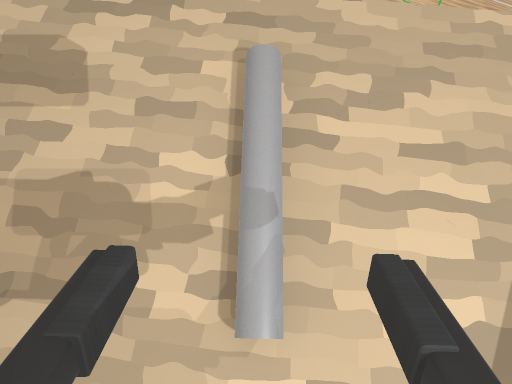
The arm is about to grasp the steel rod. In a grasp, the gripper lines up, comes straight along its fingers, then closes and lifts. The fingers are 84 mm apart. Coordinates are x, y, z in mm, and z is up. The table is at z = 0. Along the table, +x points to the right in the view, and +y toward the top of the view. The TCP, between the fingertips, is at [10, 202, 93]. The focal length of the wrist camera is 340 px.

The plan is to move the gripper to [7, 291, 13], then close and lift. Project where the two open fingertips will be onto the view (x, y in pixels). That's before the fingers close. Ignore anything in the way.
[187, 149] and [311, 153]

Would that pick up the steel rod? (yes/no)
yes
